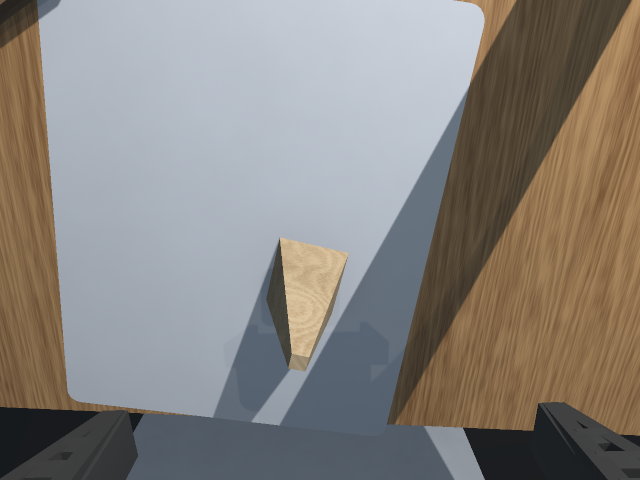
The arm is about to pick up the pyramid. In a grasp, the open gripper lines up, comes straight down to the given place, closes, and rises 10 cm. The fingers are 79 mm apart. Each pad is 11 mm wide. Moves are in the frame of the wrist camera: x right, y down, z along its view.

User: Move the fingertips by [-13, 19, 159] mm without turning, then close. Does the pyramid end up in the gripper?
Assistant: Yes
